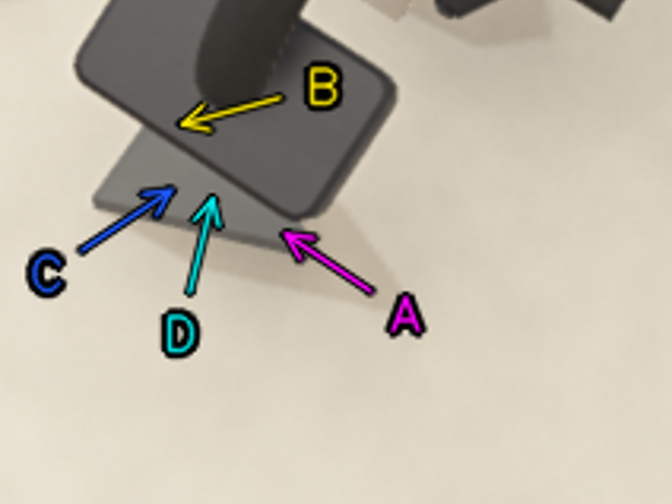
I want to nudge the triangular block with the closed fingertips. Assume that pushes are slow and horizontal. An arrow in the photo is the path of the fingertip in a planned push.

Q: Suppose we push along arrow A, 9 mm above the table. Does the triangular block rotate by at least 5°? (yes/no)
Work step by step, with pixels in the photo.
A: The push goes from (370, 291) to (286, 234).
In the photo, it goes mostly left.
The center of mass is at (199, 176).
The push's line passes through the center of mass.
Pushing left, through the center of mass, slides it with almost no turn.
Answer: no
